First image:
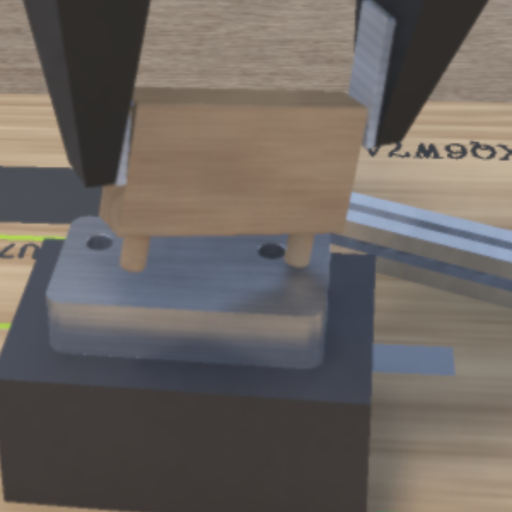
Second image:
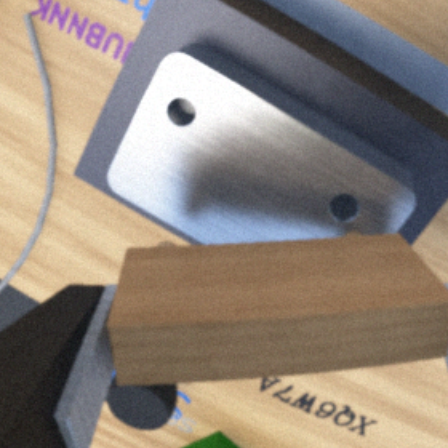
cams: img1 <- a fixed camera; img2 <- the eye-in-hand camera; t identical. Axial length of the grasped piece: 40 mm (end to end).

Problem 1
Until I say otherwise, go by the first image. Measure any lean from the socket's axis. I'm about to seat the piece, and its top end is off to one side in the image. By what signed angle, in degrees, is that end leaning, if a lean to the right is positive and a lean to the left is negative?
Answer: 10°
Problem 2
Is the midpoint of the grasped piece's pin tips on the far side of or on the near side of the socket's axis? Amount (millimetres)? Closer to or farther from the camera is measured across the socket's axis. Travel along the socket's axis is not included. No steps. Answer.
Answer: Near side, 17 mm
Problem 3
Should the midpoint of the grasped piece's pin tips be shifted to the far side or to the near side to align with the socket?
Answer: Far side
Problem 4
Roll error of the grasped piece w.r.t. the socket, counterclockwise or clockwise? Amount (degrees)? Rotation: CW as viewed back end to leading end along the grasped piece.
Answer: Counterclockwise, 30°
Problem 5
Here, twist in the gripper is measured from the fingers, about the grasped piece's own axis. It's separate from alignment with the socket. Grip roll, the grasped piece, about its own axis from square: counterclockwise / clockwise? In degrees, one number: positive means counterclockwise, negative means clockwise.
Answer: 0
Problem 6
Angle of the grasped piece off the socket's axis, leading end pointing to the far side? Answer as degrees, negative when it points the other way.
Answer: -11
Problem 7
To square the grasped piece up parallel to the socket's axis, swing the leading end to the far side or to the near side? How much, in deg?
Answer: Far side, 11°
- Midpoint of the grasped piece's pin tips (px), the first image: (215,265)
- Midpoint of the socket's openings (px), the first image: (184,246)
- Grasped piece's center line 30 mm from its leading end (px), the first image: (237,140)
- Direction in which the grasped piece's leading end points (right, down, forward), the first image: [-0.14, 0.94, 0.32]
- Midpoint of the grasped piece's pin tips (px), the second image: (261,247)
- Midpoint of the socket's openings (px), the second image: (263,160)
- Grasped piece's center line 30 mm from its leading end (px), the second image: (280,316)
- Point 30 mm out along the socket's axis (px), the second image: (241,224)
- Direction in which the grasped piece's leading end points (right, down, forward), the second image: [-0.15, -0.28, 0.95]
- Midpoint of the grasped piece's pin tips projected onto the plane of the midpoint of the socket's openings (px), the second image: (264,235)
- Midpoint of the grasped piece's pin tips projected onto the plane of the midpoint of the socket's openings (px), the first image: (216,286)
